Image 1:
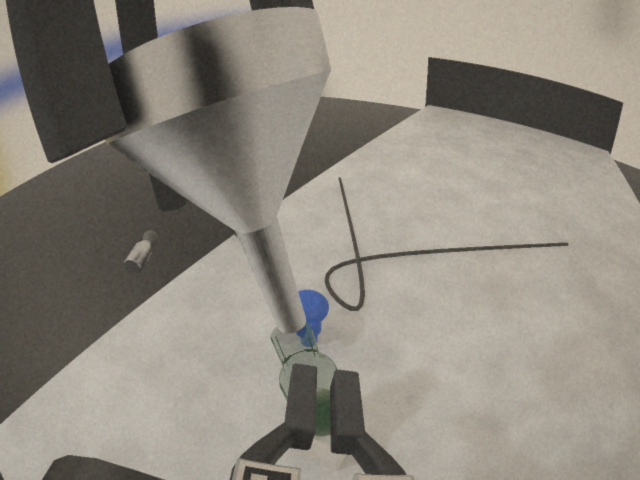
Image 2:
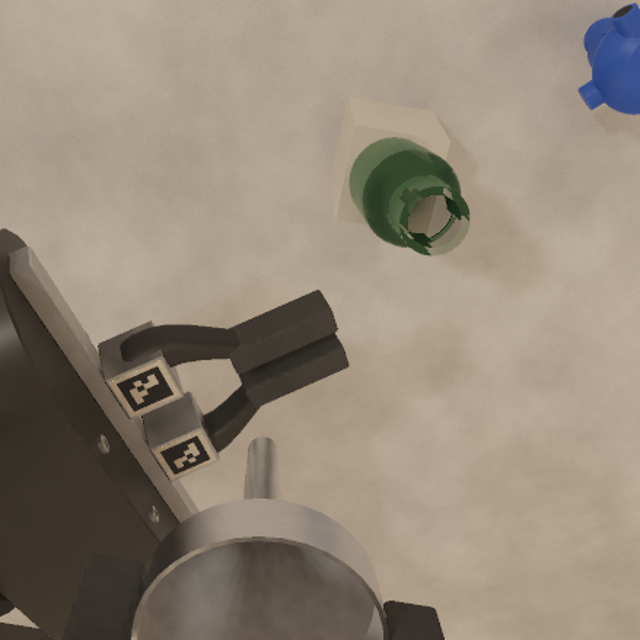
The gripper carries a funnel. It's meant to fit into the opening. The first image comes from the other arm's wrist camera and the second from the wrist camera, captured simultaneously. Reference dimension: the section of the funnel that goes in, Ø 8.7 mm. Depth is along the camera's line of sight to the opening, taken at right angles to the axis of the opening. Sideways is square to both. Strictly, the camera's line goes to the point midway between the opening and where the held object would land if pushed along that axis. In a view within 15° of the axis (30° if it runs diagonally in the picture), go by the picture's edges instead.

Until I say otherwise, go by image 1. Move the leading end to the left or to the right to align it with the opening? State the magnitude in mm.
left, 1.4 mm
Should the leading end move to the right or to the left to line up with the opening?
left
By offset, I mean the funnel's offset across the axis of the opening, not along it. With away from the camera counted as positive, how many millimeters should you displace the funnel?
65.8 mm
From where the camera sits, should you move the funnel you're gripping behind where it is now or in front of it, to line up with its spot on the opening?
Behind
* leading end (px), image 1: (291, 322)
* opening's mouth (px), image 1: (290, 332)
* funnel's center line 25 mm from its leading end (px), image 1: (258, 230)
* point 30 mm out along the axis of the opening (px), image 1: (272, 284)
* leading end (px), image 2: (262, 449)
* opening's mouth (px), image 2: (434, 221)
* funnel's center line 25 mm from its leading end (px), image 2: (261, 511)
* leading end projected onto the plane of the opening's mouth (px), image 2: (262, 353)
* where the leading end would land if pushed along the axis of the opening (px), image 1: (338, 442)
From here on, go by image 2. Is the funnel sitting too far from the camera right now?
Yes
